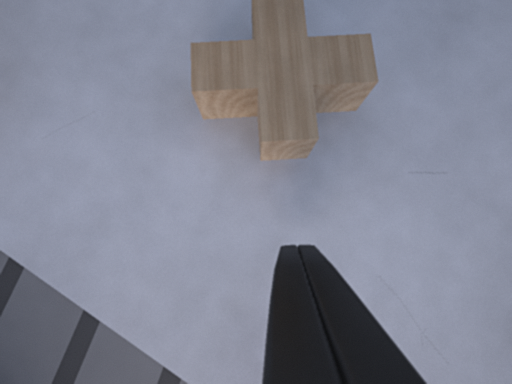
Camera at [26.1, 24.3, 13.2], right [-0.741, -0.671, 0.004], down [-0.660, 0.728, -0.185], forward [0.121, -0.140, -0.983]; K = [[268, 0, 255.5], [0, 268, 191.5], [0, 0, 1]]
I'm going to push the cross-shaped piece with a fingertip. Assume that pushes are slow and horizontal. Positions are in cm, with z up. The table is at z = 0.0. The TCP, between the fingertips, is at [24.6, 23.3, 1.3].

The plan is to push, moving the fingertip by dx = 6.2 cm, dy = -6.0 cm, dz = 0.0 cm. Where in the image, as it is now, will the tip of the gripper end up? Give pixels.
[279, 70]

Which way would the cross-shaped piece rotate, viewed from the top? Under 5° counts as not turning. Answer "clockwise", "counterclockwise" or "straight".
straight
